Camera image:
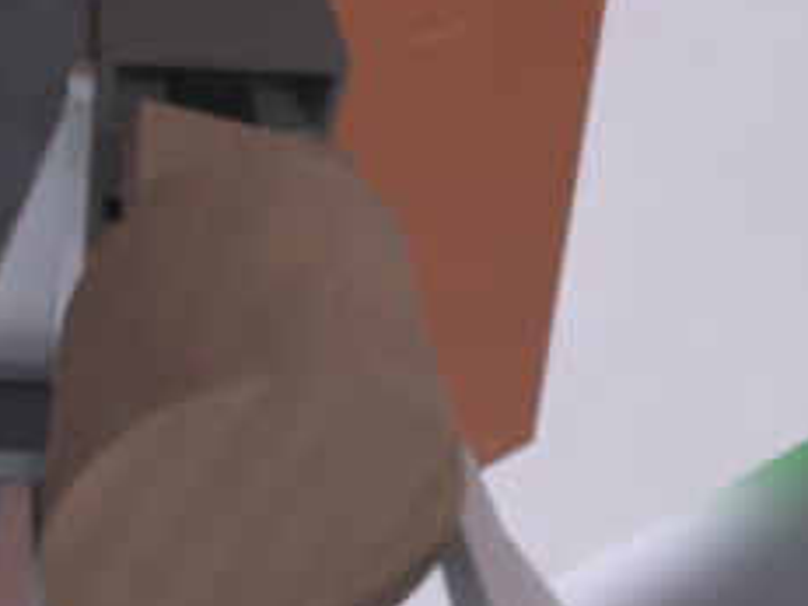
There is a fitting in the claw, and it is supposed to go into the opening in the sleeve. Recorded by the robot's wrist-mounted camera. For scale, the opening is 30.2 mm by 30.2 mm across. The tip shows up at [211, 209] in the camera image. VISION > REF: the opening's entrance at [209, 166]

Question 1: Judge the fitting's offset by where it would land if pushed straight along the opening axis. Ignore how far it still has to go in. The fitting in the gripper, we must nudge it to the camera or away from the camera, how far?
To the camera, 2.1 mm.
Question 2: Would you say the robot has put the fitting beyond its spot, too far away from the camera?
Yes
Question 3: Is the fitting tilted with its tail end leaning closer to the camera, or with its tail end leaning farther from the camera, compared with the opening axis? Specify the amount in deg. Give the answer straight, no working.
closer, 1 deg
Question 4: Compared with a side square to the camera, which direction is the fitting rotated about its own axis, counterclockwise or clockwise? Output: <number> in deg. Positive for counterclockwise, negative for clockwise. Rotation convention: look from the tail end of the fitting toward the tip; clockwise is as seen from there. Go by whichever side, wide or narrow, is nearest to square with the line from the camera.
-23
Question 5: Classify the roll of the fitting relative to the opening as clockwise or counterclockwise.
clockwise
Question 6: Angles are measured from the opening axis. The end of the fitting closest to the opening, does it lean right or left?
It leans right.
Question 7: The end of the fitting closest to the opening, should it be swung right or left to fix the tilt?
It should be swung left.
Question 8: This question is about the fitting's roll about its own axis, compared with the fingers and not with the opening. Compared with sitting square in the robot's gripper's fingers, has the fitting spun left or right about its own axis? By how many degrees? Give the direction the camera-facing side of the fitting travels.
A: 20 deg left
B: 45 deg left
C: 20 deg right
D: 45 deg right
C
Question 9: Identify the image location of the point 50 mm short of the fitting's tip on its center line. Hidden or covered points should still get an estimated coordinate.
[232, 483]
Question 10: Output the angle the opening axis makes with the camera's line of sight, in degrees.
35 deg
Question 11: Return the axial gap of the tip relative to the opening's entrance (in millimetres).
7.2 mm
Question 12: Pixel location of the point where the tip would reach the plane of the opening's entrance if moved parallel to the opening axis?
[207, 179]
